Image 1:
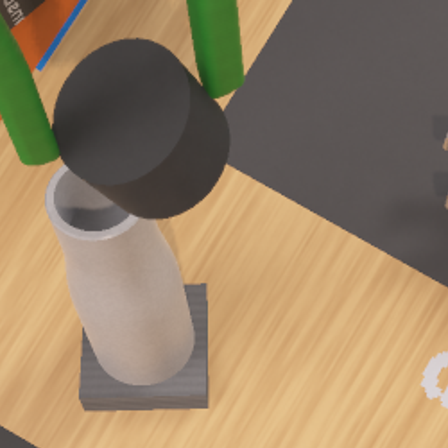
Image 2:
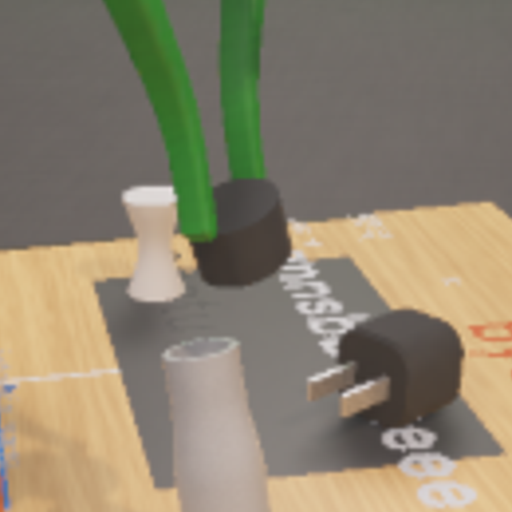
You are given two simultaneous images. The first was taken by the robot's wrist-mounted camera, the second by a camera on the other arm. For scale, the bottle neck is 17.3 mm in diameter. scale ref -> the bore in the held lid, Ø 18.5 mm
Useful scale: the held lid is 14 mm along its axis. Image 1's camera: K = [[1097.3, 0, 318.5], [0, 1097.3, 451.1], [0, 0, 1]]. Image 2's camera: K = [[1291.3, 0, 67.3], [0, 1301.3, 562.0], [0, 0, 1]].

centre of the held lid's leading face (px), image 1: (165, 151)
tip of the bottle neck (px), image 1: (96, 194)
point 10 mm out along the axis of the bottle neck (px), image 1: (83, 158)
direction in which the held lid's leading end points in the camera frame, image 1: [0.32, 0.15, 0.94]
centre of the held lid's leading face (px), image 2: (245, 259)
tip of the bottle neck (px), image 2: (199, 348)
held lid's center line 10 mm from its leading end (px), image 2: (234, 221)
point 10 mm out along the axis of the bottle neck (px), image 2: (192, 305)
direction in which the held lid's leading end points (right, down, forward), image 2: [0.33, 0.68, 0.65]
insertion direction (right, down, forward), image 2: [0.19, 0.90, 0.38]
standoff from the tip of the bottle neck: 16.6 mm
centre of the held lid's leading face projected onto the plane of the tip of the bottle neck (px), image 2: (255, 332)
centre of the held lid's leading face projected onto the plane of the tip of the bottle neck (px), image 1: (178, 213)
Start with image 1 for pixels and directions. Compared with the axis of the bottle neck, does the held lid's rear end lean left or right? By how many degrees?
21° left
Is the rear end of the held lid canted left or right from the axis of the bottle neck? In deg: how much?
21° left
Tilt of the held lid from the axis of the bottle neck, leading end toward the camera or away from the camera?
away
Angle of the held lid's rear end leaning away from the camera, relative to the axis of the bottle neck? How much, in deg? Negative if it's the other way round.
-6
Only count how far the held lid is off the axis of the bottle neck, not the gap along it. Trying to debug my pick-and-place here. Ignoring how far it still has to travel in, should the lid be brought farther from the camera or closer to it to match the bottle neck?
Farther
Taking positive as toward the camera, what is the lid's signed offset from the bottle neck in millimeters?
+7.4 mm
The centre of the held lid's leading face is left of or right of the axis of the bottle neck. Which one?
right
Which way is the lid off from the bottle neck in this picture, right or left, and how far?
Right, 12.3 mm
